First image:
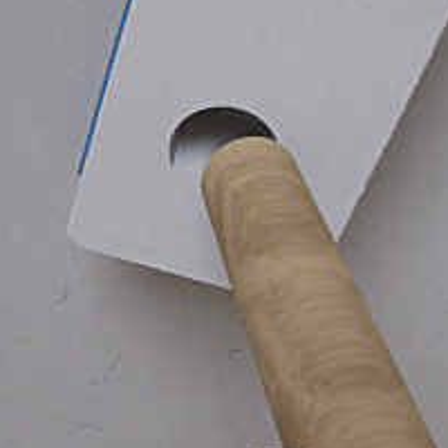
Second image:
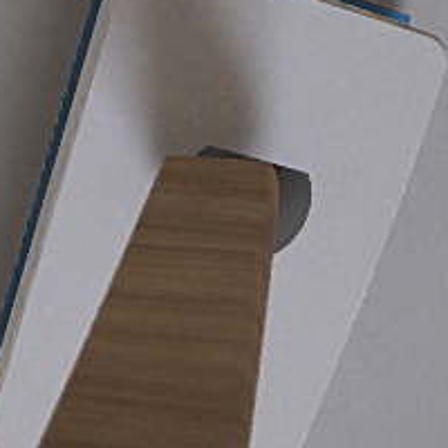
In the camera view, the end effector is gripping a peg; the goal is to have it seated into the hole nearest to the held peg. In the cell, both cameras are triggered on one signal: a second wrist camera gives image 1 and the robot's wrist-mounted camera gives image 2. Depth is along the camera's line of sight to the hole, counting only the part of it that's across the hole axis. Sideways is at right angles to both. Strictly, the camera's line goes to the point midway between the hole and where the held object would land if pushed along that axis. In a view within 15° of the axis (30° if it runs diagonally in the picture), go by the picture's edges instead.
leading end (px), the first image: (249,181)
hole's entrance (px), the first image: (223,154)
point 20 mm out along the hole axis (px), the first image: (216,223)
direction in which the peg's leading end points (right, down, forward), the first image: [-0.19, -0.56, 0.81]
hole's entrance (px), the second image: (245,199)
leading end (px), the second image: (217,191)
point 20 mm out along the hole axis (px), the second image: (272,246)
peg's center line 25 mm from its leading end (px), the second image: (195,275)
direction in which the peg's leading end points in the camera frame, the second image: [0.23, -0.30, 0.93]
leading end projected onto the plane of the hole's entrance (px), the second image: (212,182)
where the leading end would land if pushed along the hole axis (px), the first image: (250,167)
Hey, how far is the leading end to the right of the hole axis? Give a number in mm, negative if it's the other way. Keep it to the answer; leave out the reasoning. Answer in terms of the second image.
-3
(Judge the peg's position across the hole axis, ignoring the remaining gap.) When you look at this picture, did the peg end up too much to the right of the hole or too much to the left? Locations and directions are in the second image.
left
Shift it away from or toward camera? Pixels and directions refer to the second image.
Away
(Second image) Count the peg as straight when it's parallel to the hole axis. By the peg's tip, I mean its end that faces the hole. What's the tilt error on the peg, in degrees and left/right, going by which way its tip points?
15° right
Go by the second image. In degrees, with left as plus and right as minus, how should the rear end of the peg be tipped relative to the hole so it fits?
-15°
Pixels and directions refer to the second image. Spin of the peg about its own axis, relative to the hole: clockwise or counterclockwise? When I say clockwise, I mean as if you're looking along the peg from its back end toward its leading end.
counterclockwise
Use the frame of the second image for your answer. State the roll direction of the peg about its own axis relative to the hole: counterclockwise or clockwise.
counterclockwise
